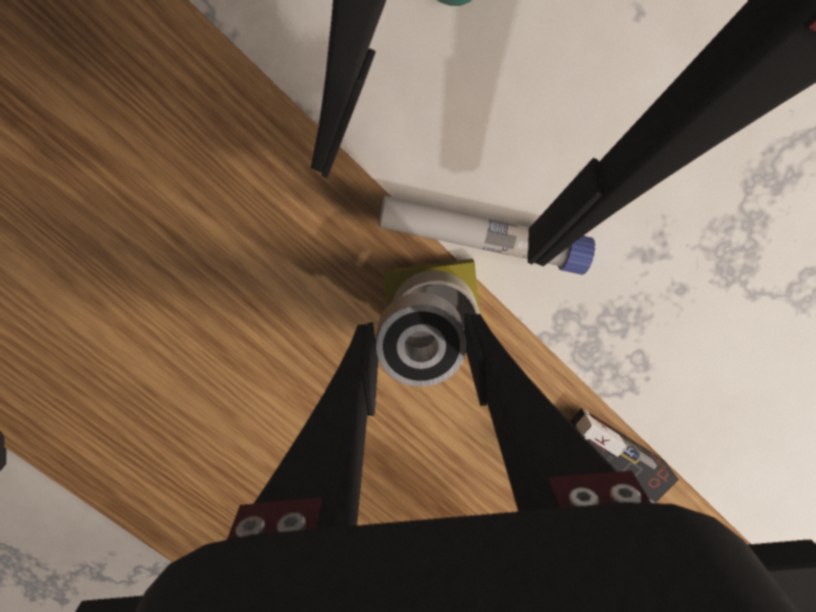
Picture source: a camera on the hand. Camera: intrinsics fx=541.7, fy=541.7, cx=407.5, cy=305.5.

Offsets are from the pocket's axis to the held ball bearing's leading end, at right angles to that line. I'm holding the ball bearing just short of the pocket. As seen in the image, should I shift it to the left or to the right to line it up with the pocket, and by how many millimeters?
To the right, 6.3 mm
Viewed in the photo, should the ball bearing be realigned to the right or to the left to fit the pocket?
Right
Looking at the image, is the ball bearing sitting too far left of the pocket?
Yes
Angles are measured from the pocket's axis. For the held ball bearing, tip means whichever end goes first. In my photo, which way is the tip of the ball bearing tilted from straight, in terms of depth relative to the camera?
Toward the camera
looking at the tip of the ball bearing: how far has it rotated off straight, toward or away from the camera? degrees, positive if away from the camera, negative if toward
-3.5°
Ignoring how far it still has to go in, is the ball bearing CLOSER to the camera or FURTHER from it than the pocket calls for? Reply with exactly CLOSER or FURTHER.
CLOSER
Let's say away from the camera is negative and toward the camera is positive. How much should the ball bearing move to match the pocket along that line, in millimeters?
-0.9 mm
